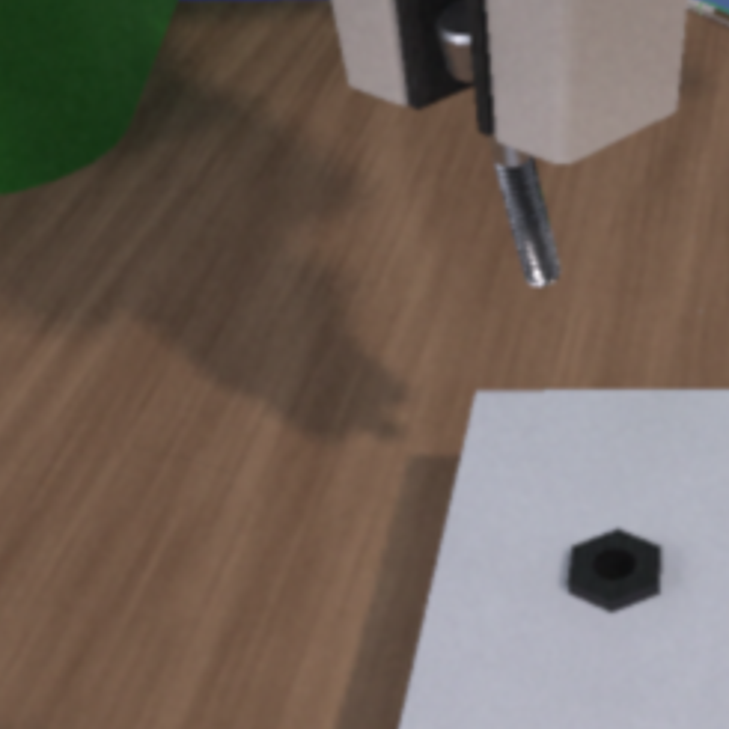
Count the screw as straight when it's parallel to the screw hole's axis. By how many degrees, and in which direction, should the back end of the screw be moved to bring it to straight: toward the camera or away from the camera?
6°, away from the camera
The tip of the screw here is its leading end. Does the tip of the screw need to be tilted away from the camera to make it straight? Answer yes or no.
no
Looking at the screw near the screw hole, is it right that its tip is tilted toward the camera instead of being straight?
No
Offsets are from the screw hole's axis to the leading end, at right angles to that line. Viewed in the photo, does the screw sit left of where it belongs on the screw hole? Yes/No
Yes
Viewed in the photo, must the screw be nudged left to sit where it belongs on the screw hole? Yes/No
No
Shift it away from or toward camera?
Toward
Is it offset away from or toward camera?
Away
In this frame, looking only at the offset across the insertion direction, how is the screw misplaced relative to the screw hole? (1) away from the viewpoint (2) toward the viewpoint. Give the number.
1
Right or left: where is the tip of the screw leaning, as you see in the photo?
right
